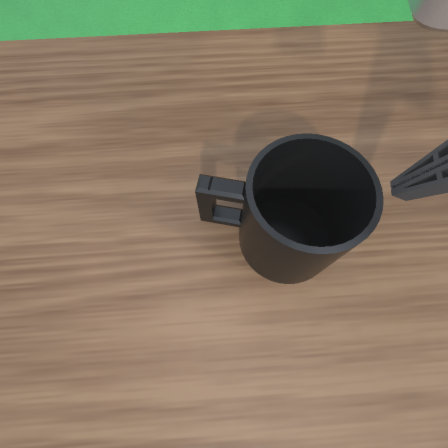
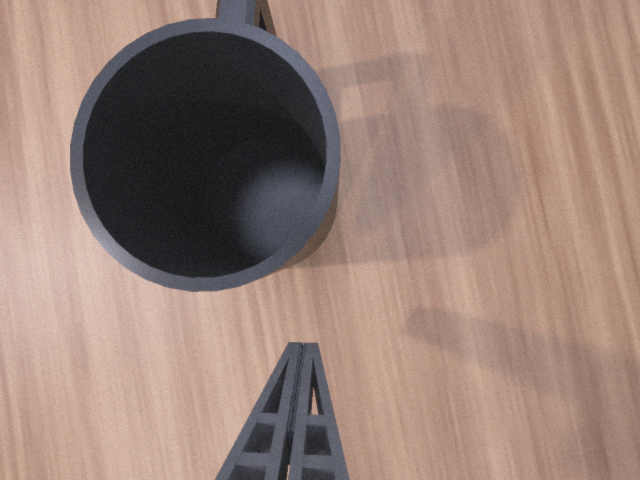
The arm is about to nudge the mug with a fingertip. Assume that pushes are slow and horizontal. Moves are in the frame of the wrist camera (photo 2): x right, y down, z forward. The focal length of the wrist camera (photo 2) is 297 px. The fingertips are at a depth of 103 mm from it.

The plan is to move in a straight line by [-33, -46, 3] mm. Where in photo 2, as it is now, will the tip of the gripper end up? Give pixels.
[212, 224]

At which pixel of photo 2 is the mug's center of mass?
[251, 172]

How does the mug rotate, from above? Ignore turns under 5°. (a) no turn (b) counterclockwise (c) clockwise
c
